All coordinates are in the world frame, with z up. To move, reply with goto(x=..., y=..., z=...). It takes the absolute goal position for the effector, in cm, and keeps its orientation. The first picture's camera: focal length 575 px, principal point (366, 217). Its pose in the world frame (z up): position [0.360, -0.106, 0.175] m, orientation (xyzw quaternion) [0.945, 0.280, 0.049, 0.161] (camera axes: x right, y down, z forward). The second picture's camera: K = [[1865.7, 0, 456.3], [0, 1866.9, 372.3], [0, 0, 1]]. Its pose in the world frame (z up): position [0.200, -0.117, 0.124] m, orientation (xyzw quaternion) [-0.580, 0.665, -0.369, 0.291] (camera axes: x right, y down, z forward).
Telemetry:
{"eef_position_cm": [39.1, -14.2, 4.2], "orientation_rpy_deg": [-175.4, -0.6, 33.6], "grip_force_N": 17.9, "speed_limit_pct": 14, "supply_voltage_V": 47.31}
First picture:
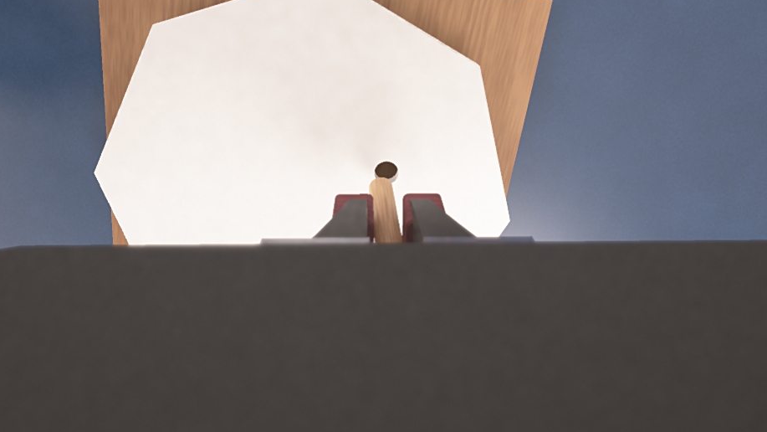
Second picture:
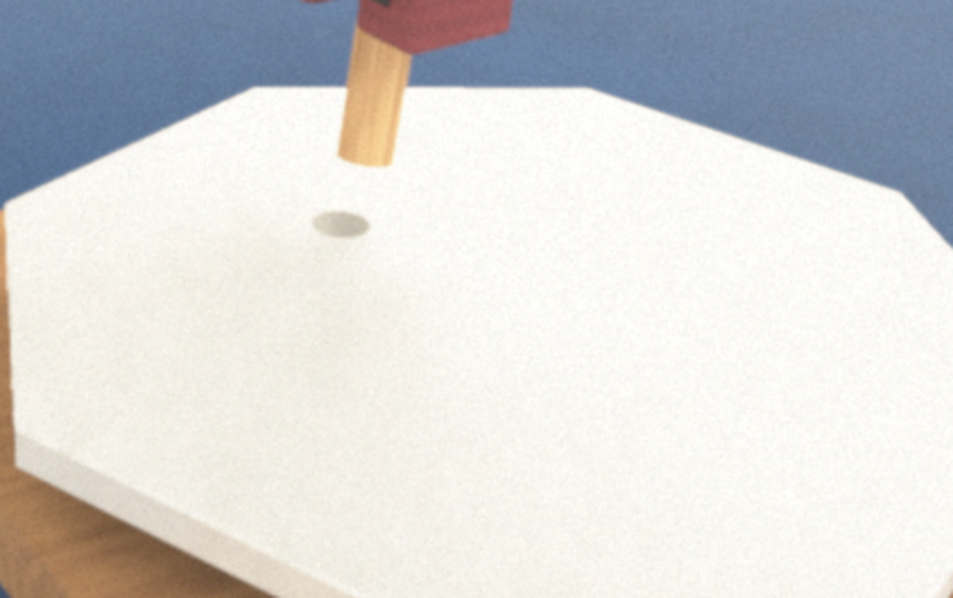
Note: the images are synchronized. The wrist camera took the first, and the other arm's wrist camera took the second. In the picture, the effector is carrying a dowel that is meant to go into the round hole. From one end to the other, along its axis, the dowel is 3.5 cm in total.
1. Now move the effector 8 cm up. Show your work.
Now at [39.1, -14.2, 4.2]
Move by [0.0, 0.0, 8.0]
x: 39.1 + 0.0 = 39.1
y: -14.2 + 0.0 = -14.2
z: 4.2 + 8.0 = 12.2
Answer: goto(x=39.1, y=-14.2, z=12.2)
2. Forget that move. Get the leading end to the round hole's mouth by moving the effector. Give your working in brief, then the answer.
Now at [39.1, -14.2, 4.2]
Move by [0.1, 0.3, -0.9]
x: 39.1 + 0.1 = 39.2
y: -14.2 + 0.3 = -13.9
z: 4.2 - 0.9 = 3.3
Answer: goto(x=39.2, y=-13.9, z=3.3)
